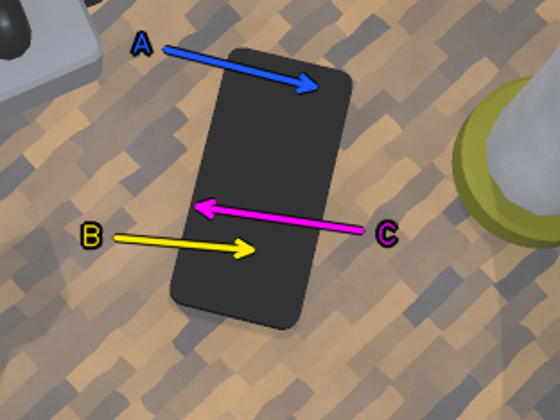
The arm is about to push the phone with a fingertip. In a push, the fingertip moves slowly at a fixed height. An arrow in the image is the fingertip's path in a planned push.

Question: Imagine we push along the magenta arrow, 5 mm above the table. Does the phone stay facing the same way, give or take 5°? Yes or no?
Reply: No
